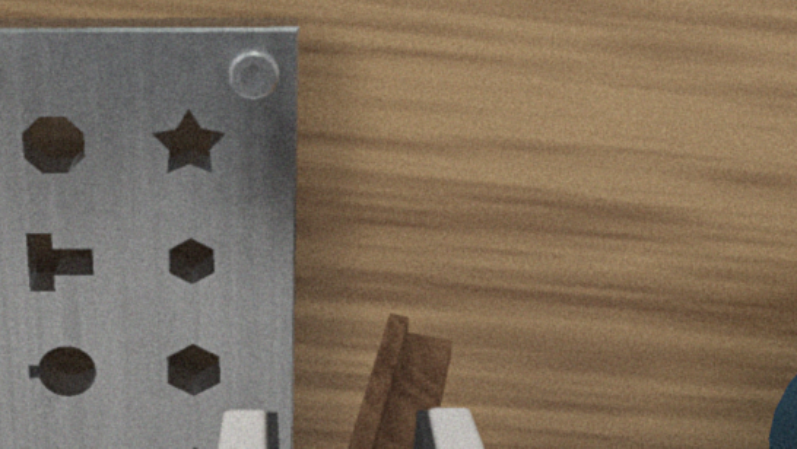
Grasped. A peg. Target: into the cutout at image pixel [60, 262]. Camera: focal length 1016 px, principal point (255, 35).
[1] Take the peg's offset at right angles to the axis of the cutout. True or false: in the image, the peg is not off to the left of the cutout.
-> True
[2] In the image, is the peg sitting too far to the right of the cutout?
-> Yes
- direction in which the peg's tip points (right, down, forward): [0.31, -0.41, 0.86]
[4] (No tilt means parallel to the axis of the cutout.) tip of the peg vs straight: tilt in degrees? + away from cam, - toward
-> -10°
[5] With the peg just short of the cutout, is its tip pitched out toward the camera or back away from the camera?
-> Out toward the camera
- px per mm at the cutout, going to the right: 7.8
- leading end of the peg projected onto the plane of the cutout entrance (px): (402, 282)
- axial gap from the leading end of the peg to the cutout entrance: 13 mm
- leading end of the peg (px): (420, 341)
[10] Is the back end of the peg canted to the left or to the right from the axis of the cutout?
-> left
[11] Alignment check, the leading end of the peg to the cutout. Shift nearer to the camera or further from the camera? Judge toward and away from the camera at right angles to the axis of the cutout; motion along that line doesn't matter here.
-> nearer
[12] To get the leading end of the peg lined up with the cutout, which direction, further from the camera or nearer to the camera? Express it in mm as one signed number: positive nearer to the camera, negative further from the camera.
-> 3
